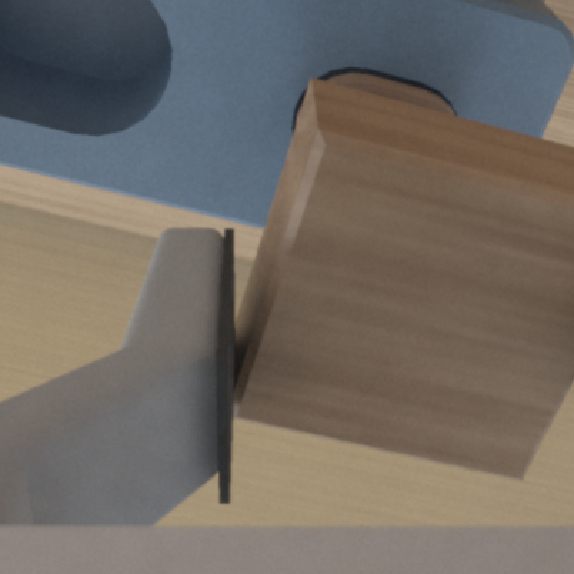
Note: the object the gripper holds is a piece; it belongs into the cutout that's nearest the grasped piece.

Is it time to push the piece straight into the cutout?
Yes. It's lined up and straight, so push it straight in.
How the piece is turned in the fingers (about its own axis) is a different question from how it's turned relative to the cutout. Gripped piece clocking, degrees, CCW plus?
-15°
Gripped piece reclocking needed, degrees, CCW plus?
+15°
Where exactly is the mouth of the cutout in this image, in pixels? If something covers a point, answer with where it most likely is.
(376, 130)
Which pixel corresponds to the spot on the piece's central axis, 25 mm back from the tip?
(395, 199)
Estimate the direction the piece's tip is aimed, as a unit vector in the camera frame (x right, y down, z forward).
[0.00, -0.48, 0.88]
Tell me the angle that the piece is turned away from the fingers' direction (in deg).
0
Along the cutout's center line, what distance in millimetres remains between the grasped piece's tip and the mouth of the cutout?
1.2 mm
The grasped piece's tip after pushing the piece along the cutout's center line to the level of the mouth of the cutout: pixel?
(376, 129)
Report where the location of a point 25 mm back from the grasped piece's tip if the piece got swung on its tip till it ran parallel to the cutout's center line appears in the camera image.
(395, 199)
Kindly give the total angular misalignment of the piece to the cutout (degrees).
0
